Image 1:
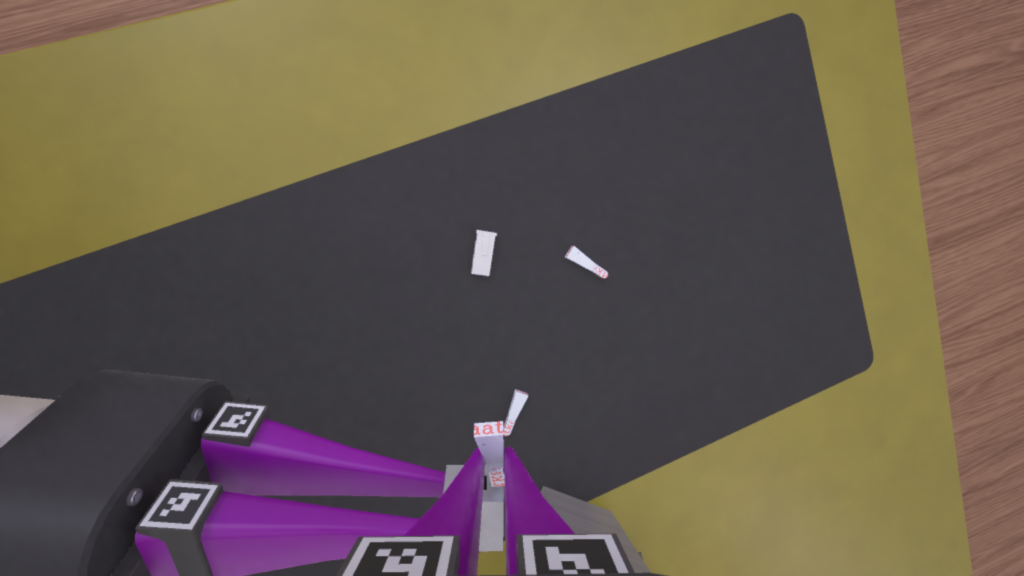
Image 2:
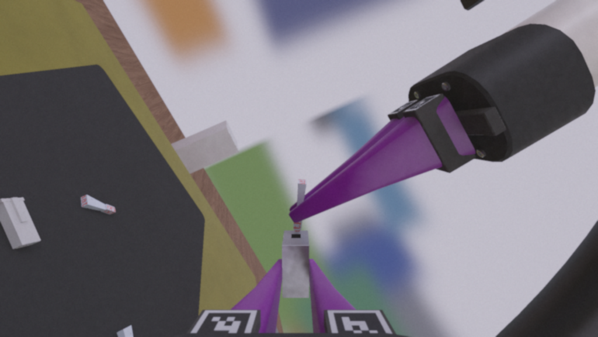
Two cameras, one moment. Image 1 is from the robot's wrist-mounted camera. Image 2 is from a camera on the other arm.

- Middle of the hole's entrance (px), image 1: [479, 482]
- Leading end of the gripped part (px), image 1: [499, 482]
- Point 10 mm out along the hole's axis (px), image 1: [478, 465]
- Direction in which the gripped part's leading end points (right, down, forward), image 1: [0.09, 0.79, 0.61]
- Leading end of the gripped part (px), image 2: [296, 230]
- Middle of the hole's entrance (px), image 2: [296, 236]
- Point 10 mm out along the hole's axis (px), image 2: [296, 220]
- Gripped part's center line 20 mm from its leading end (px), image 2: [300, 202]
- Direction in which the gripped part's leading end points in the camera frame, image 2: [-0.10, 0.96, 0.25]
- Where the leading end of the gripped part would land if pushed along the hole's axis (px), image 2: [296, 231]
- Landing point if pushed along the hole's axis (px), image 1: [499, 483]
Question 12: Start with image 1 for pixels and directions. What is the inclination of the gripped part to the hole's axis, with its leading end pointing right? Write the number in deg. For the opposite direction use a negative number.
+6.4
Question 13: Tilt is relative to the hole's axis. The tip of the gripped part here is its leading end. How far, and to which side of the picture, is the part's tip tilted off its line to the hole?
6.4° to the right
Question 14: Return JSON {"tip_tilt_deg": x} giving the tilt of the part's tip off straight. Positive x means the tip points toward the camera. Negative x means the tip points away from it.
{"tip_tilt_deg": -5.6}
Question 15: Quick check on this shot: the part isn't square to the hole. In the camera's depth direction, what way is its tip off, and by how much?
Away from the camera, 5.6°
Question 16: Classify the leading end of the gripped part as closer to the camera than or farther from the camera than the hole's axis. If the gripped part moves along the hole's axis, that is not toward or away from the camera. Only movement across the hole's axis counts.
Closer
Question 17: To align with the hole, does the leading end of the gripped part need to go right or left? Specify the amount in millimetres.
7.7 mm left
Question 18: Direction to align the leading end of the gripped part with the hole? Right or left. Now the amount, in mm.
7.7 mm left
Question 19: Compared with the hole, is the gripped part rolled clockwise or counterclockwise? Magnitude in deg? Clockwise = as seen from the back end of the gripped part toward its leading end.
0.0°
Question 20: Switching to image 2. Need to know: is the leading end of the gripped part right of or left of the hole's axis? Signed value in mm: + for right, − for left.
+0.5
